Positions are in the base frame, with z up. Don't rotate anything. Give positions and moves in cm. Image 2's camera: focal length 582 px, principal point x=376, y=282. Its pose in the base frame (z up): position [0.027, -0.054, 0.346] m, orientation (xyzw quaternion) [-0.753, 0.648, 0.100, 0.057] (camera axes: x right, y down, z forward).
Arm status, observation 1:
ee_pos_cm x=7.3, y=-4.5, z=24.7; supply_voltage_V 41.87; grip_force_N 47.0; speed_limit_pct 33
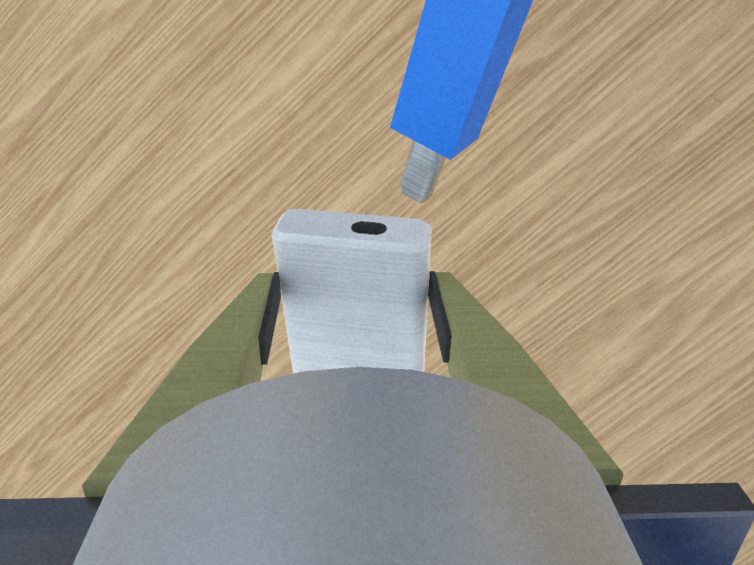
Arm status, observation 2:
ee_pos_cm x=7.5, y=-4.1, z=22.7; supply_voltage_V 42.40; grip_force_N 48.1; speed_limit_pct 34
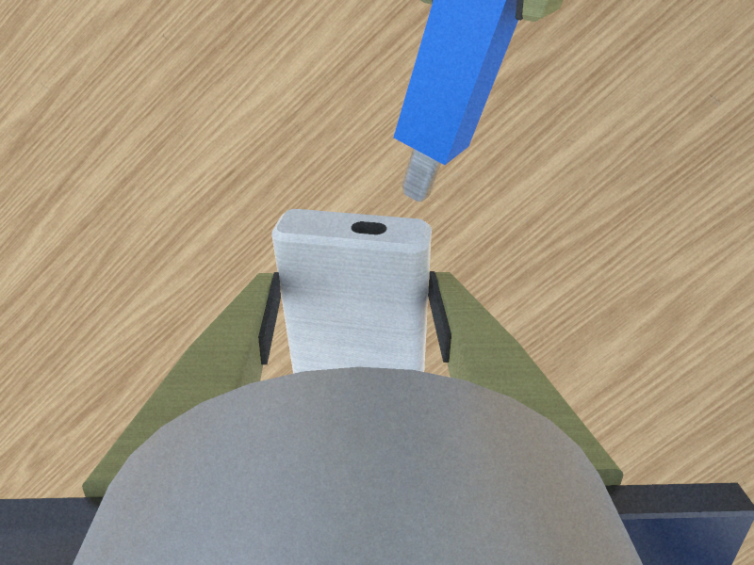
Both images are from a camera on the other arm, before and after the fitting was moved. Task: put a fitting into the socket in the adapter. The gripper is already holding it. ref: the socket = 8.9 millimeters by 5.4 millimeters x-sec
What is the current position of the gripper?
x=7.5, y=-4.1, z=22.7
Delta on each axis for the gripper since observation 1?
x=0.2, y=0.4, z=-2.0
